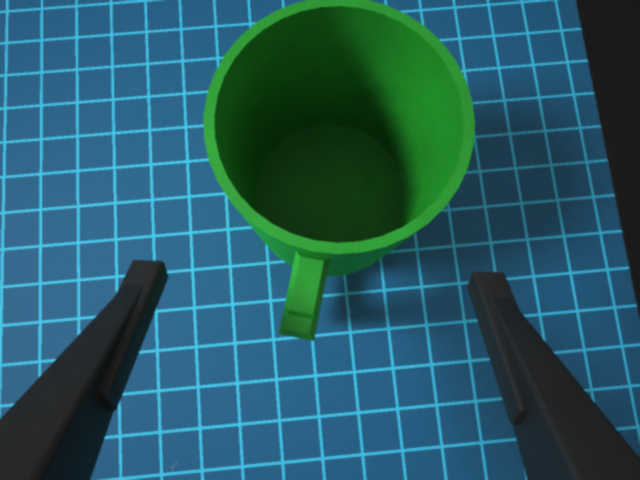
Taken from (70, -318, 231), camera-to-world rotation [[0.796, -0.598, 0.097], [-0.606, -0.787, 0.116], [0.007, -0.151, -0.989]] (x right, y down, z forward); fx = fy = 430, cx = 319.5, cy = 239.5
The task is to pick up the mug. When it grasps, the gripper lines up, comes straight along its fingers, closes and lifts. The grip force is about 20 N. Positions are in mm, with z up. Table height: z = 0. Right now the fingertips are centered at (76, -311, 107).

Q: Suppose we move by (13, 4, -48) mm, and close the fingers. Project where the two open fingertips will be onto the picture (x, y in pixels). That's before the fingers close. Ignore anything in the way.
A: (229, 250) and (445, 257)

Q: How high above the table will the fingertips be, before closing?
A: 60 mm

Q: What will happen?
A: It's held firmly, and lifts cleanly.

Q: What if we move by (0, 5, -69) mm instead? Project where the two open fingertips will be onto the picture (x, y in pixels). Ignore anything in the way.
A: (214, 273) and (408, 280)

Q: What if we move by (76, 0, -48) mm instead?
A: (358, 168) and (568, 175)
